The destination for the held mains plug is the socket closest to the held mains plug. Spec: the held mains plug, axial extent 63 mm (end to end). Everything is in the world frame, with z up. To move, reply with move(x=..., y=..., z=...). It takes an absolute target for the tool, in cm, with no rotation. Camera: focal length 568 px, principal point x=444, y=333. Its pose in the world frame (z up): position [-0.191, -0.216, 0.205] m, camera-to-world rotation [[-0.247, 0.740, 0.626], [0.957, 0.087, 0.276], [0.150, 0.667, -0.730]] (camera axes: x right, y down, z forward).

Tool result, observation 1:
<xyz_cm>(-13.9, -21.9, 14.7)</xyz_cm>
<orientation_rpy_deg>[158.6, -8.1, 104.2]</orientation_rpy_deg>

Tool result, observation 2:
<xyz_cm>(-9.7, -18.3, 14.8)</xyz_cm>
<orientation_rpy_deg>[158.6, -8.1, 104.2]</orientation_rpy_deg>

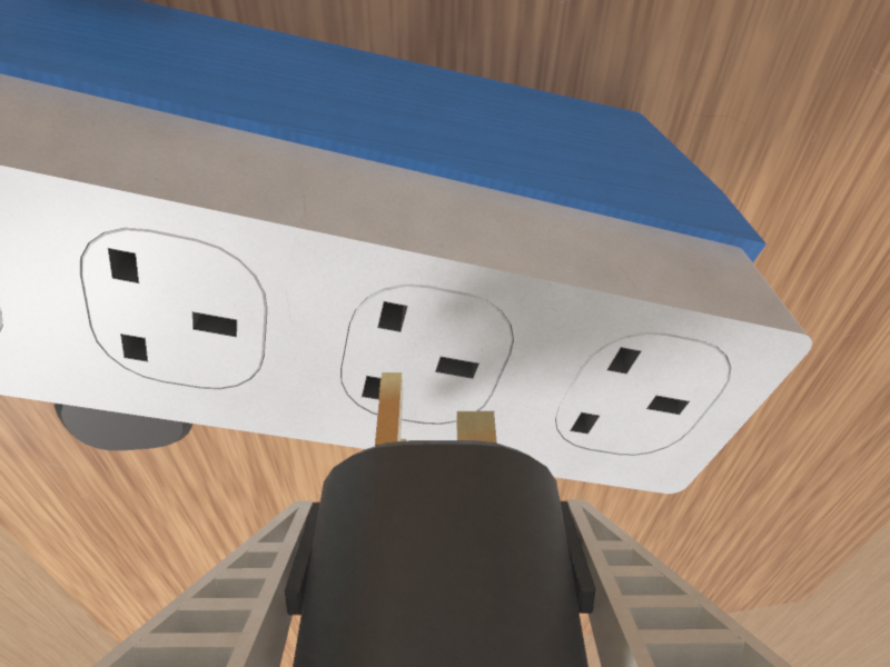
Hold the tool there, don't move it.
move(x=-9.7, y=-18.3, z=14.8)

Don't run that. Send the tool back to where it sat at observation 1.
move(x=-13.9, y=-21.9, z=14.7)

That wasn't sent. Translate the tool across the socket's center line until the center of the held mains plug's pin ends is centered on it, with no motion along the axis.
move(x=-10.1, y=-18.7, z=14.7)
